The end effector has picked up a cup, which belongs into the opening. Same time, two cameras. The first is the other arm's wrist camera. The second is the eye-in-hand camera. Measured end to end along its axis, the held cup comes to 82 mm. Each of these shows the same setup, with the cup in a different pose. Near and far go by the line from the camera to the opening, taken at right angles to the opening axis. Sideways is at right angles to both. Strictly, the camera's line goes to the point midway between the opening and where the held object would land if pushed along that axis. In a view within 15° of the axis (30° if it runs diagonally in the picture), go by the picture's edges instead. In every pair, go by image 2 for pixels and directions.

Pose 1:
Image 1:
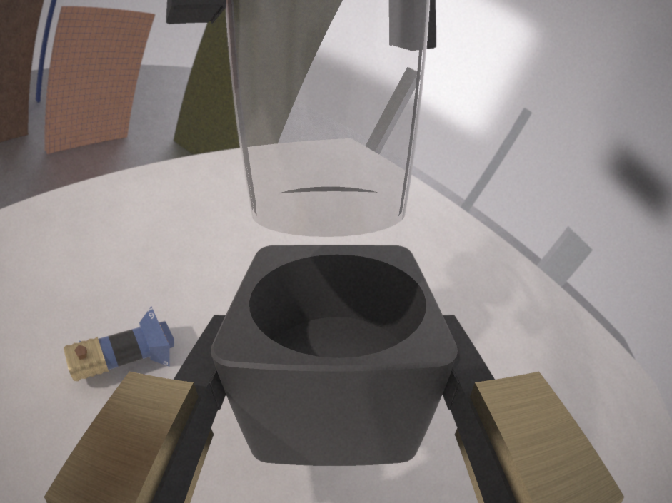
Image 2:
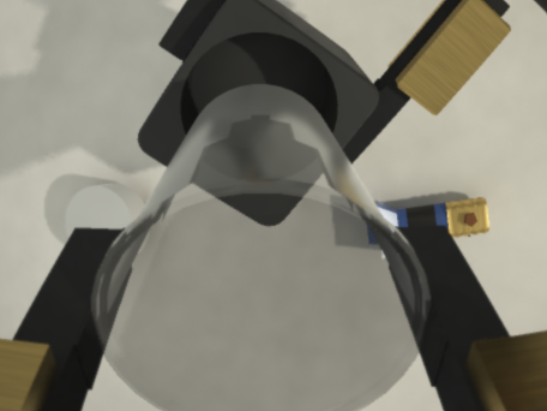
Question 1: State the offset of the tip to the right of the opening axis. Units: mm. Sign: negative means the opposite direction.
0.1

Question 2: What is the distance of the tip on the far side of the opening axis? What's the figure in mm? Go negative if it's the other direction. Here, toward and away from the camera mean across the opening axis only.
5.0

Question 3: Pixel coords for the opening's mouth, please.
[259, 111]

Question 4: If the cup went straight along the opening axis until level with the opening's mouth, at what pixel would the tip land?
[259, 123]

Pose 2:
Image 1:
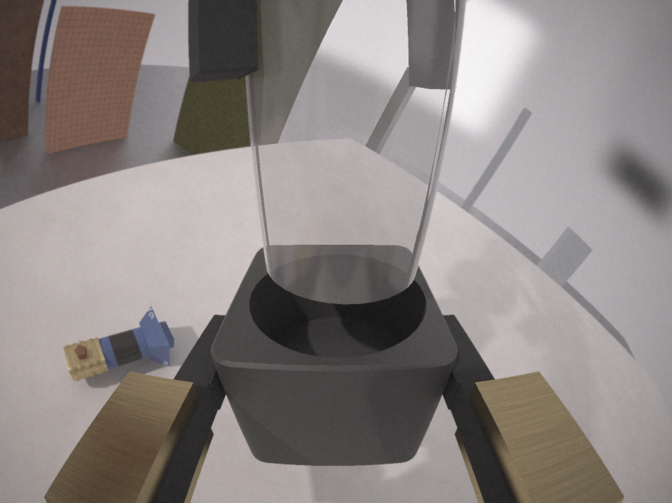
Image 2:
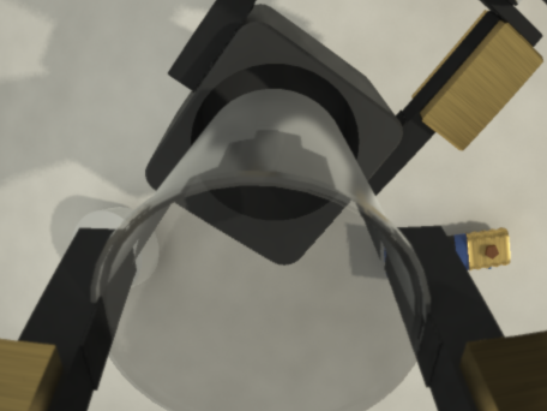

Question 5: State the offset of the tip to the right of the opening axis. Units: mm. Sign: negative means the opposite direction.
-0.5

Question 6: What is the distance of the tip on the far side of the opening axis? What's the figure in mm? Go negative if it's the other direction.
-1.0

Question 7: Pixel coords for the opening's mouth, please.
[274, 146]

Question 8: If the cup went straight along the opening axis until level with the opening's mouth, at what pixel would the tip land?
[273, 144]

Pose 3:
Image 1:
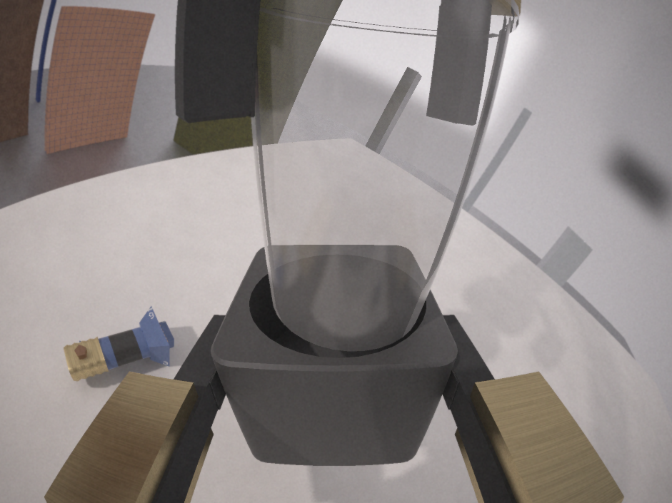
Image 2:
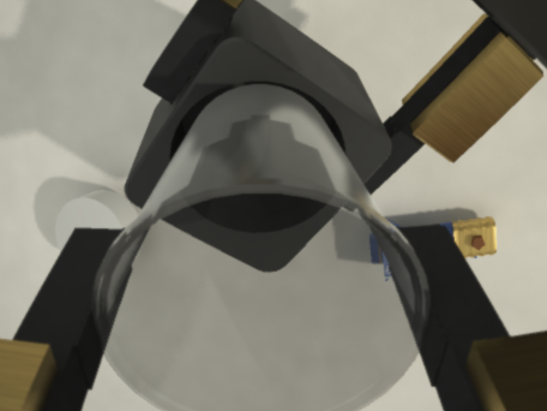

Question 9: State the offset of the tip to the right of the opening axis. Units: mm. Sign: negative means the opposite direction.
0.6

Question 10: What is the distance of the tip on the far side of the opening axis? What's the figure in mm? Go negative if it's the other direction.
-5.4

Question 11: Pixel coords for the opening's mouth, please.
[258, 163]

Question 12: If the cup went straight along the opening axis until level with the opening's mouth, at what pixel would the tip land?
[259, 149]

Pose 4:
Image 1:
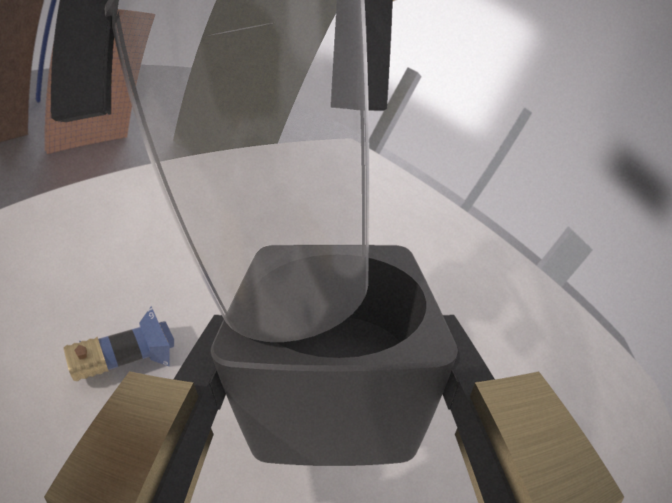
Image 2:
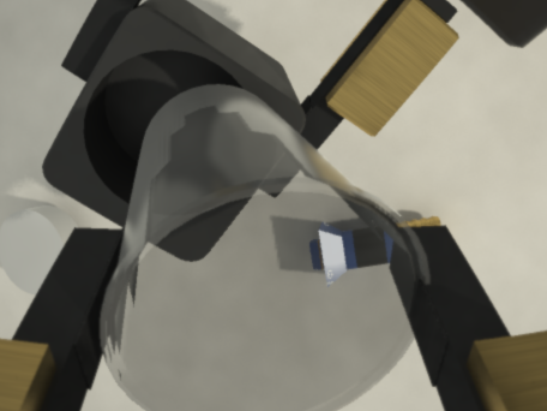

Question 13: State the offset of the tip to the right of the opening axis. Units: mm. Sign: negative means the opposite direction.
15.1

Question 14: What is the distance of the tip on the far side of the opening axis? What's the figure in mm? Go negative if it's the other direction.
0.6

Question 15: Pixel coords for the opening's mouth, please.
[169, 138]

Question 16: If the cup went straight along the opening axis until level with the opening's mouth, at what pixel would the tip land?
[214, 146]

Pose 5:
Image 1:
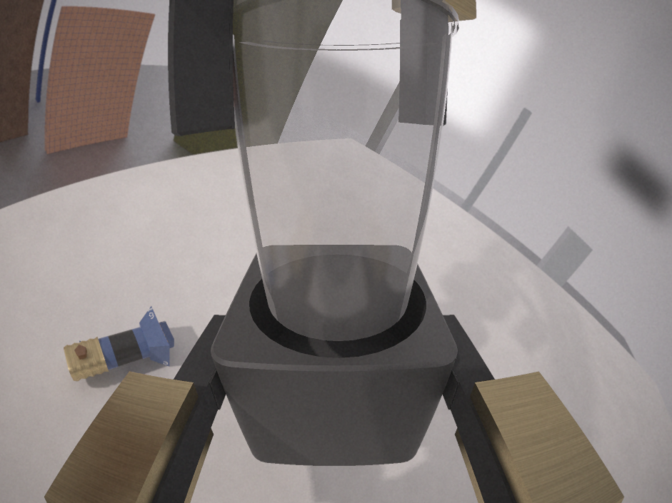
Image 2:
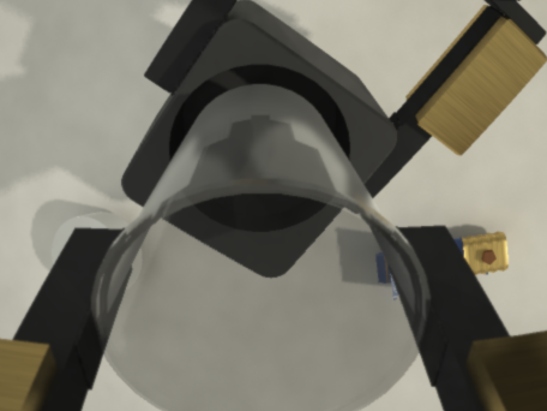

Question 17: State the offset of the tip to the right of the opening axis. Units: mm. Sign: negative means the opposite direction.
0.0

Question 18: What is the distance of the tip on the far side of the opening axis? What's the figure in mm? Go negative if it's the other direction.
0.0

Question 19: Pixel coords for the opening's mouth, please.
[259, 153]

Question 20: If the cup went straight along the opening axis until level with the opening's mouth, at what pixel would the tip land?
[259, 153]

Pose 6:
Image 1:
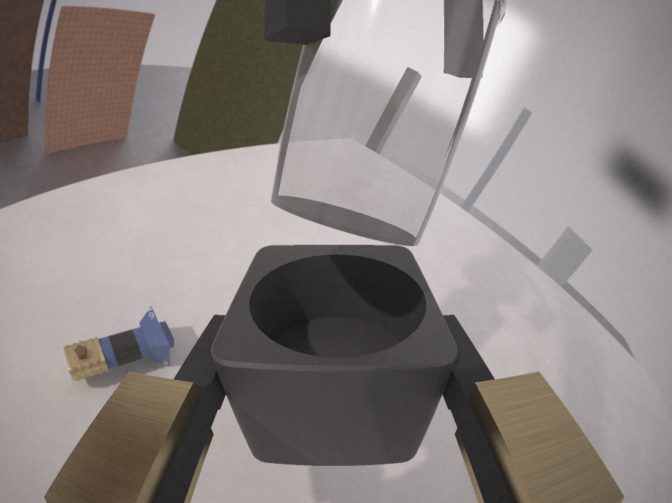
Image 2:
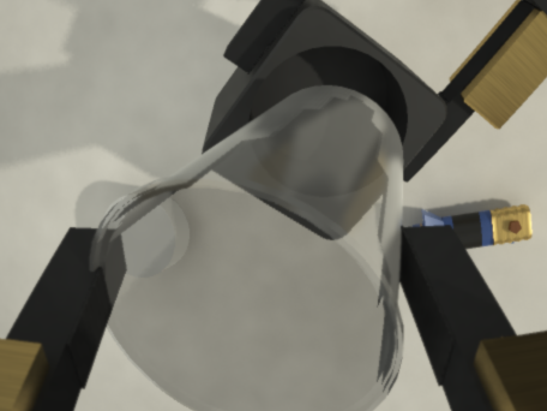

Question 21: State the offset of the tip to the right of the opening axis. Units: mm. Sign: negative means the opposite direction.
-3.2

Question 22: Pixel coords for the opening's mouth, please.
[329, 125]

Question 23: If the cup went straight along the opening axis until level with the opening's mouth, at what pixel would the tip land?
[321, 127]
